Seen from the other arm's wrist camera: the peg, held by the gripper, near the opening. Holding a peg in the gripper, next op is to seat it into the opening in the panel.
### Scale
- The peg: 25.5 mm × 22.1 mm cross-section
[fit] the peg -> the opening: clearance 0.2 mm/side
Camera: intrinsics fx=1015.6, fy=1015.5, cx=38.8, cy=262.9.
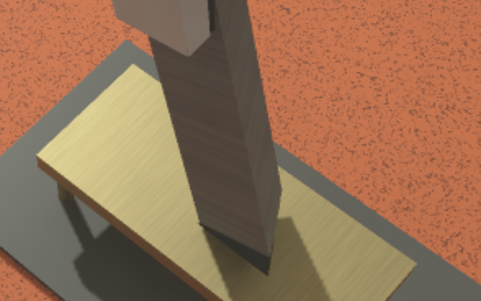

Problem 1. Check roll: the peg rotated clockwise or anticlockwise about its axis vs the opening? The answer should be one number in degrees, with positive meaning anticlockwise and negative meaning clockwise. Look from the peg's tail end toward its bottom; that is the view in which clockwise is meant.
0
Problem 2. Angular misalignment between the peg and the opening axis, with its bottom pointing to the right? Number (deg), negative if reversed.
+18
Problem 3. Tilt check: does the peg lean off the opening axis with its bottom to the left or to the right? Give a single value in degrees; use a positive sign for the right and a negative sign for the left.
+18
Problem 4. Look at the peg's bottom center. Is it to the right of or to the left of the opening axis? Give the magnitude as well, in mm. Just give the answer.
left, 0.1 mm
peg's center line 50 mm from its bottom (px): (220, 90)
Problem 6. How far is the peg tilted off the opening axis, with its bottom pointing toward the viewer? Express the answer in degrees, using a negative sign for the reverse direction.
+12
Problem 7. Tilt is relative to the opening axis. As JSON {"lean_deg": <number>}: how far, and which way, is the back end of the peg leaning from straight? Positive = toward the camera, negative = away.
{"lean_deg": -12}
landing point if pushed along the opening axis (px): (248, 232)
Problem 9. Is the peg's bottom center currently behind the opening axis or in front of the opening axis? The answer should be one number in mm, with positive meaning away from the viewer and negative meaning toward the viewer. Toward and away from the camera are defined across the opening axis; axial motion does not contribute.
0.0
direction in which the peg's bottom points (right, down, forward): [0.30, 0.64, 0.71]
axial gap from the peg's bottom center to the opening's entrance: 4.9 mm
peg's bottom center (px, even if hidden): (250, 224)
